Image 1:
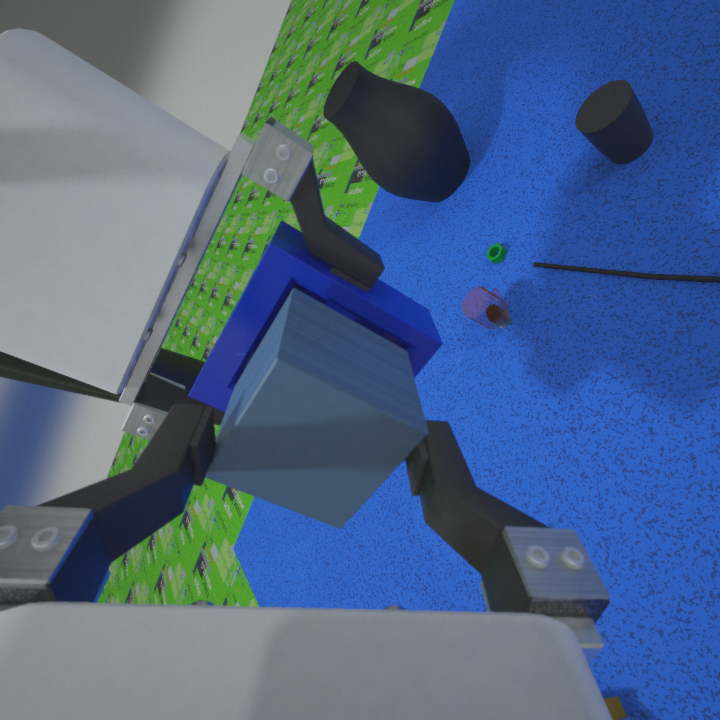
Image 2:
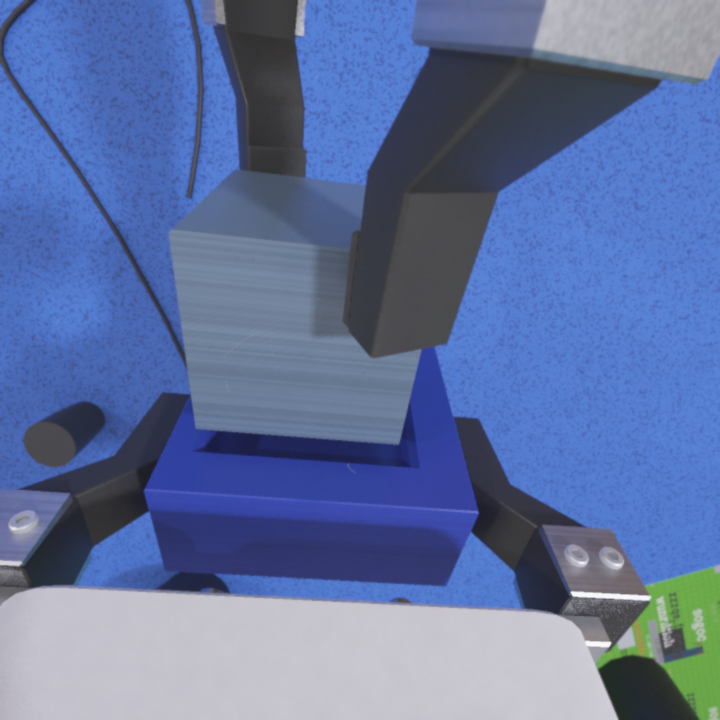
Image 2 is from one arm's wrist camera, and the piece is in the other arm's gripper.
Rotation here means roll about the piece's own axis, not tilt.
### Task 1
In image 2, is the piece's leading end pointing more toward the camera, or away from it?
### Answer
Away
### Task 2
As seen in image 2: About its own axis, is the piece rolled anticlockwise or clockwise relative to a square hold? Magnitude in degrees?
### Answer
Clockwise, 26°
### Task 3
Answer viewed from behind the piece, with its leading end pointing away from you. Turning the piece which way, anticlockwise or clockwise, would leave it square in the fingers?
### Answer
Anticlockwise
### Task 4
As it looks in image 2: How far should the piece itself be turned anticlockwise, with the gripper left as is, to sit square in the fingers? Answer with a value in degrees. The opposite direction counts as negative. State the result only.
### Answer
26
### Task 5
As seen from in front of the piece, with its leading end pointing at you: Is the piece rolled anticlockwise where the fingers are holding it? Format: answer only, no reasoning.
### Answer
Yes
